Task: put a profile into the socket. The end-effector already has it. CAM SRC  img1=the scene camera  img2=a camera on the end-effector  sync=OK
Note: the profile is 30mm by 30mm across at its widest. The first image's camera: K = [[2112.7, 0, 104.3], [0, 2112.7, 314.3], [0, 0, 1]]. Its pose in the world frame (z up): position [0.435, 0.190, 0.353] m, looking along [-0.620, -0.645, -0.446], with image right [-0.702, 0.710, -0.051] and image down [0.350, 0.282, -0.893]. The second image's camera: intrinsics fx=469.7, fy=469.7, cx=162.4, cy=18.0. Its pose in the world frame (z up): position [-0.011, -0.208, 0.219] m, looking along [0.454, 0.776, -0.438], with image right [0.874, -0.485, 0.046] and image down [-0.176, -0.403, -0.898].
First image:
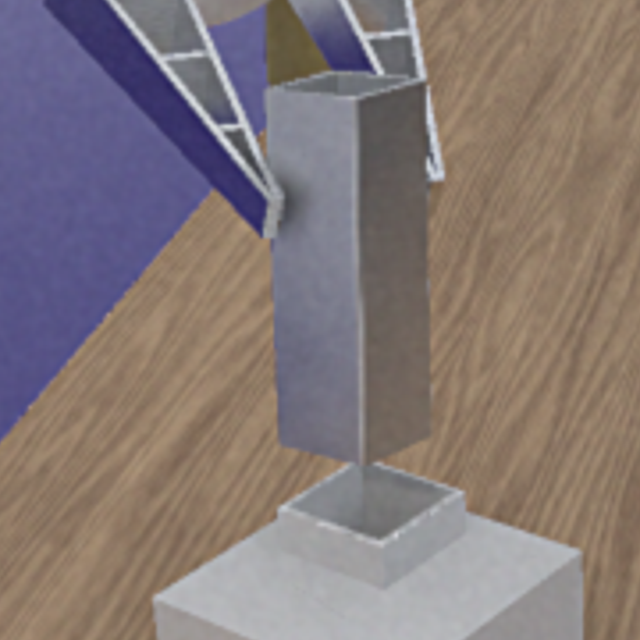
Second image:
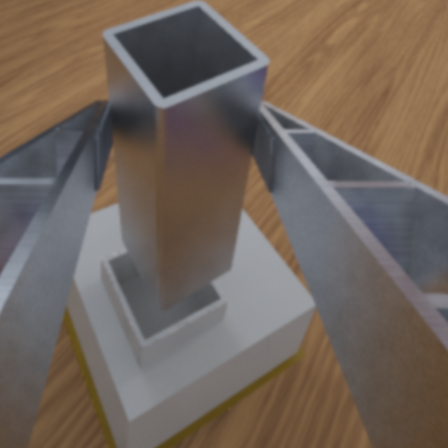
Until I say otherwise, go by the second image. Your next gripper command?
Tilt the profile's tail end 3° right and 7° farther from the camera, pivoting on its leading end. Shift the profile 3 mm left. Then slide it straight in.
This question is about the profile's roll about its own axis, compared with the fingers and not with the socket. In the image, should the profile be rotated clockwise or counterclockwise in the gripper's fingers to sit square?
clockwise
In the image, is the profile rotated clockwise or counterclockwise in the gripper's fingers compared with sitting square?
counterclockwise
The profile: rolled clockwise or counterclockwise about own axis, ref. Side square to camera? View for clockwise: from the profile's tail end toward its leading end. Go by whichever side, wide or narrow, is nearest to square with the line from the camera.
counterclockwise
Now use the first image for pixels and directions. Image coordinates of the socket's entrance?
(370, 499)
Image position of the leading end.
(355, 439)
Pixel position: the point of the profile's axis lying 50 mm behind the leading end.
(350, 256)
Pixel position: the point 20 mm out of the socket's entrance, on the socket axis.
(366, 432)
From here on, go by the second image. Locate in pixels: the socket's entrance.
(163, 279)
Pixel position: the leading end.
(175, 251)
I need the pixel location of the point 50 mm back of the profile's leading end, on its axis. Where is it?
(178, 163)
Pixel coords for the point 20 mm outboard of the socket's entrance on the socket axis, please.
(167, 246)
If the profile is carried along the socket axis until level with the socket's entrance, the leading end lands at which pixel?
(171, 281)
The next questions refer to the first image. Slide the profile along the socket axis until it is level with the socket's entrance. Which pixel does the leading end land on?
(358, 500)
